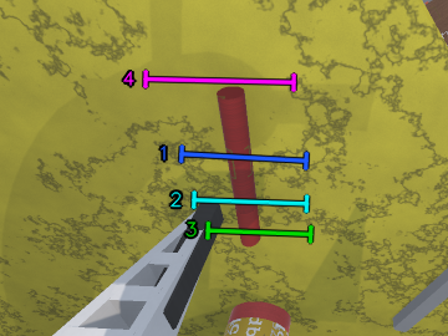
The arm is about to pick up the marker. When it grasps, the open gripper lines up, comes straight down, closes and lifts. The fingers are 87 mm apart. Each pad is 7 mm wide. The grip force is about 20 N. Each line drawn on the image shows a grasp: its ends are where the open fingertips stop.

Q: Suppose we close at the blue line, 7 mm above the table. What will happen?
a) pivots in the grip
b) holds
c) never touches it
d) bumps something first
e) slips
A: b
